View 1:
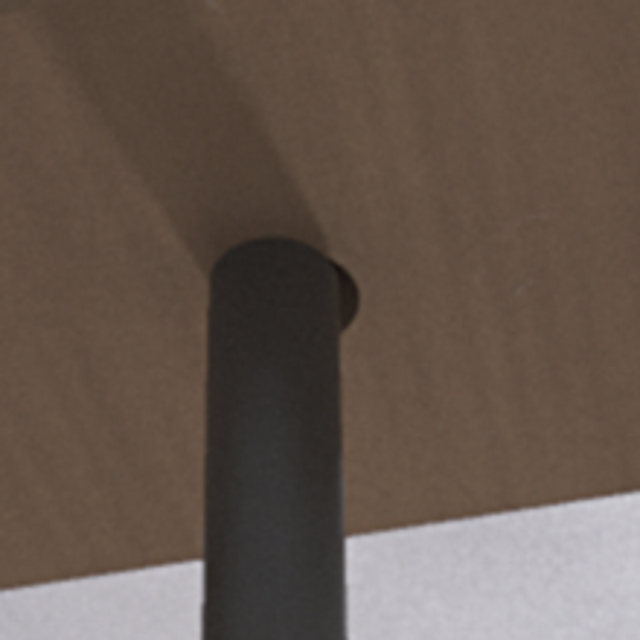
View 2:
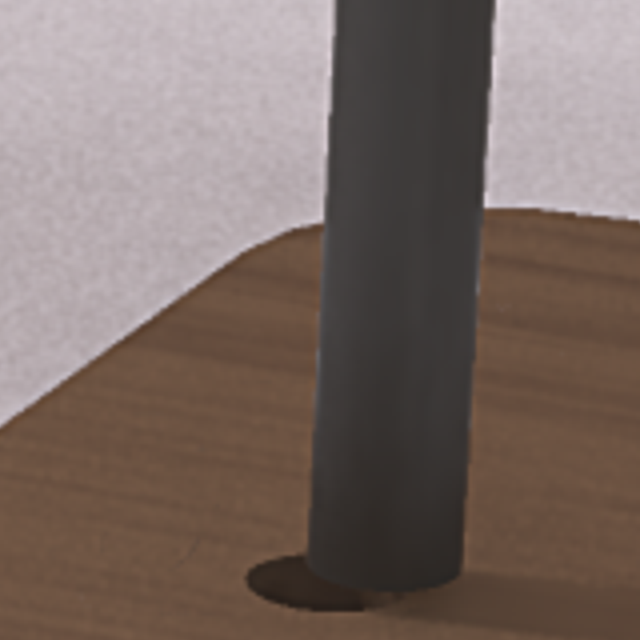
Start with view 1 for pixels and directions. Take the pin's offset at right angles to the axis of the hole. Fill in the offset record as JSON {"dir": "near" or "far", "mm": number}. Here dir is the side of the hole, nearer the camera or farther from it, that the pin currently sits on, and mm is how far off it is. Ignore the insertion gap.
{"dir": "near", "mm": 2.7}
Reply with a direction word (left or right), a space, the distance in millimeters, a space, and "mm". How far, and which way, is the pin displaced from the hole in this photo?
left 1.2 mm
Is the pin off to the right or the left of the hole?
It's off to the left.
